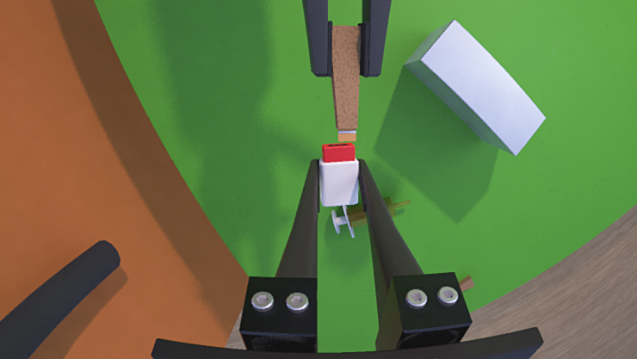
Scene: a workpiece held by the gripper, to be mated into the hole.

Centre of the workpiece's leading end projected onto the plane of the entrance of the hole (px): x=346, y=141
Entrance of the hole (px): x=338, y=144
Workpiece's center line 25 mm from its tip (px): x=345, y=88
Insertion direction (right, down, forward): [0.03, 0.95, 0.31]

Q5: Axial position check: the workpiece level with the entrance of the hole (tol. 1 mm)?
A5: Yes
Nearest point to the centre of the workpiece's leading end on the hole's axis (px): x=338, y=144
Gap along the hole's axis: 0 mm
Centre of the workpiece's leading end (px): x=346, y=141

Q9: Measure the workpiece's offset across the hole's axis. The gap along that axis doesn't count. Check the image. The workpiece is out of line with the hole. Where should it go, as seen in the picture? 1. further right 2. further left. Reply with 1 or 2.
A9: 2

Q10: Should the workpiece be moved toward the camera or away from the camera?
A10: toward the camera

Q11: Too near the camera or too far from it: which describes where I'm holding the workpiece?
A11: Too far from it.
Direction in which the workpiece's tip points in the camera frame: [0.03, 0.99, 0.12]

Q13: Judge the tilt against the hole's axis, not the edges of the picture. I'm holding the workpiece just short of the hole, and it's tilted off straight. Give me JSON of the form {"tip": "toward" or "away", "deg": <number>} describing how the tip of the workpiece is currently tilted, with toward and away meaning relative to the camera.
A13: {"tip": "toward", "deg": 12}
